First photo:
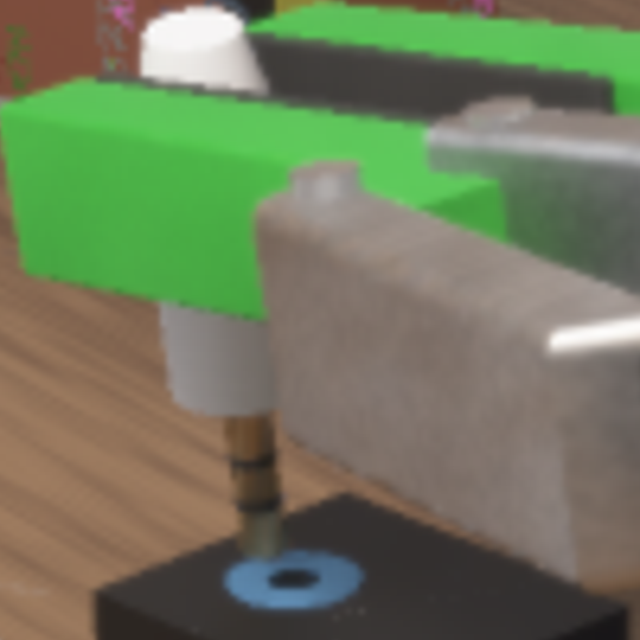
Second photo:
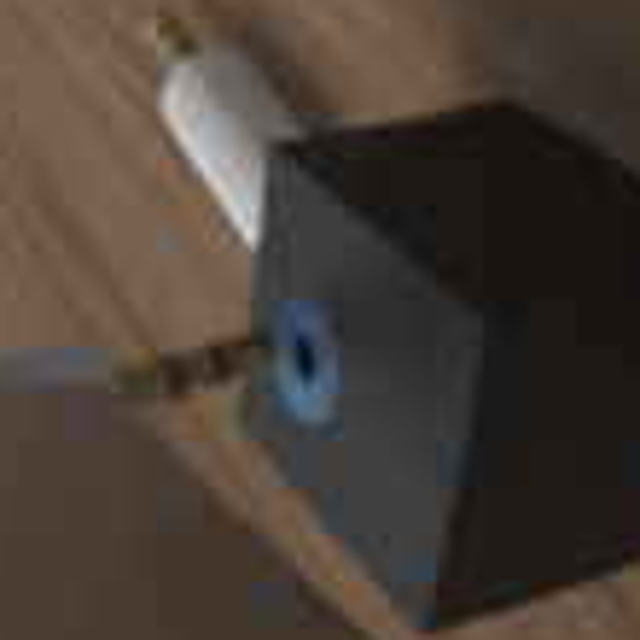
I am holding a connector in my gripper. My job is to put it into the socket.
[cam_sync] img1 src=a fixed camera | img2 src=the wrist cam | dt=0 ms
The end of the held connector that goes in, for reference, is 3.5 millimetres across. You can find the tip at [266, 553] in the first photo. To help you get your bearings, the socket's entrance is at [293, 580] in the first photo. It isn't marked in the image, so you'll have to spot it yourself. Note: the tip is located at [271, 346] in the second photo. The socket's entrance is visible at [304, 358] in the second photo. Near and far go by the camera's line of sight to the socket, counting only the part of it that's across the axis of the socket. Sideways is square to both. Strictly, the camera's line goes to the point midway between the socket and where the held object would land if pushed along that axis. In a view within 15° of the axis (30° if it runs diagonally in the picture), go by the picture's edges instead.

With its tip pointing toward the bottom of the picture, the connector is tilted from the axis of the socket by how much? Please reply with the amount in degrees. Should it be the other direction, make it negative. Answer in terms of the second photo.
-6

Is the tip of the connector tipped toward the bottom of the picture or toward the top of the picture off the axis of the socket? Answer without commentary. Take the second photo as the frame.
Up

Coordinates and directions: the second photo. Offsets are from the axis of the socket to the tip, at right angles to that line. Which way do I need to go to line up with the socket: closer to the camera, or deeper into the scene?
Closer to the camera.

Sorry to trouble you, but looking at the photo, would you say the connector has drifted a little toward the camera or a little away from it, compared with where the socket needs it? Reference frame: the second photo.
away
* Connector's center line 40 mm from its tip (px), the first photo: [195, 50]
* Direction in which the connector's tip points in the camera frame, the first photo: [0.05, 0.84, 0.54]
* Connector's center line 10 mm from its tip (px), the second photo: [146, 384]
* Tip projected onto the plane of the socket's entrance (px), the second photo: [288, 343]
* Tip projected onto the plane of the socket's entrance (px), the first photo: [267, 570]

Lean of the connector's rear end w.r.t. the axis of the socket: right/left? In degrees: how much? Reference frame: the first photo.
Left, 5°

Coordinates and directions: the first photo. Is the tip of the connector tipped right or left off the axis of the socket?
Right
